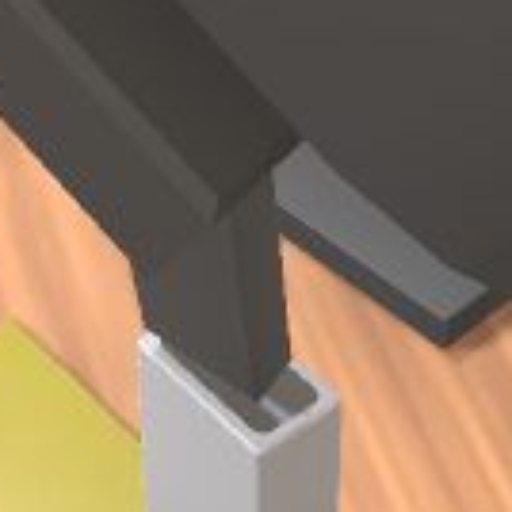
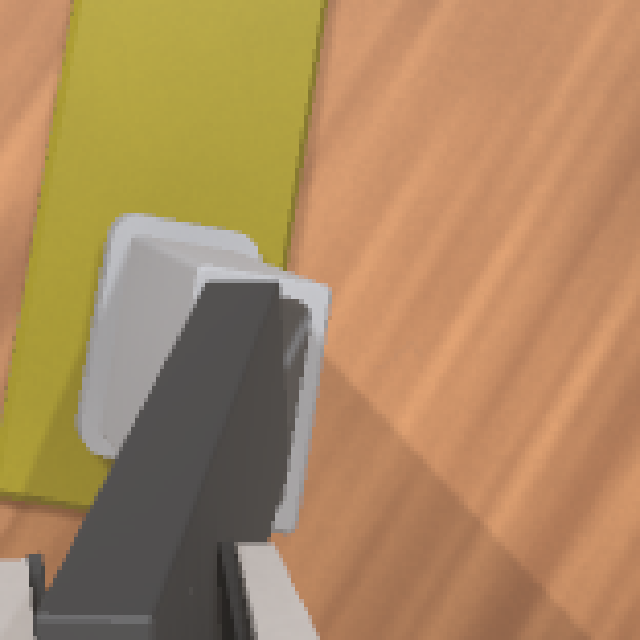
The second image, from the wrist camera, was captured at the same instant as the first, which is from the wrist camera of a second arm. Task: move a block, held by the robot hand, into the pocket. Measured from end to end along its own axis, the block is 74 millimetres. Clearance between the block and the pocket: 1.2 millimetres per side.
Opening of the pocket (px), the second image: (247, 399)
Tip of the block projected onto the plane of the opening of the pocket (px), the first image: (217, 358)
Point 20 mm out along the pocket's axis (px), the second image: (294, 433)
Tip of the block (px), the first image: (217, 343)
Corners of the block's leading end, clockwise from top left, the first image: (178, 284), (293, 359), (257, 404), (142, 327)
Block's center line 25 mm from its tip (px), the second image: (212, 464)
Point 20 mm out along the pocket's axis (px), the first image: (237, 229)
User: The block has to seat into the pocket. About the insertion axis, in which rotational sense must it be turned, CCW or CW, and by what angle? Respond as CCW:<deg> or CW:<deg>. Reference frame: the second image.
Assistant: CW:13
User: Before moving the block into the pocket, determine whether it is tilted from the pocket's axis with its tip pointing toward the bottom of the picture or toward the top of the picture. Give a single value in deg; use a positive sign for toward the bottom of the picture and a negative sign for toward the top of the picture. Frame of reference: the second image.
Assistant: -9
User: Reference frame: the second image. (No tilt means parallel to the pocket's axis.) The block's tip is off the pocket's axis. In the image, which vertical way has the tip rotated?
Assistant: Up
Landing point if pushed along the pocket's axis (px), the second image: (242, 367)
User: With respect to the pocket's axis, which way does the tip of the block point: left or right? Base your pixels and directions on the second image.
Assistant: Right
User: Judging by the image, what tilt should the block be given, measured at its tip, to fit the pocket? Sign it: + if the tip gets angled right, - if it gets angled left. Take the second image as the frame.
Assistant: -16°
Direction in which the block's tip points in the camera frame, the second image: [0.19, -0.03, 0.98]
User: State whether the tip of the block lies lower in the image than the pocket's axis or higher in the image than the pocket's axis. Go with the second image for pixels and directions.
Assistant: Higher
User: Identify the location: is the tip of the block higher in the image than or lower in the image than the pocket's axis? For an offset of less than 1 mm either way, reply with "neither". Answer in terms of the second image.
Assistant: Higher
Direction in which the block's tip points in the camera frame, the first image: [0.06, 0.58, 0.81]
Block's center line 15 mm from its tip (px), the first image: (206, 276)
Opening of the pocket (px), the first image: (238, 368)
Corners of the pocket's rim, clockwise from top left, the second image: (213, 285), (313, 302), (281, 515), (180, 498)
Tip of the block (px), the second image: (247, 371)
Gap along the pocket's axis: 2 mm
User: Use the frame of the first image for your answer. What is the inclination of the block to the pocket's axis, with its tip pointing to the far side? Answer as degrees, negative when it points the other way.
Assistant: 18
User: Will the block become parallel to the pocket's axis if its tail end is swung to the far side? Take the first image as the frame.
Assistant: Yes
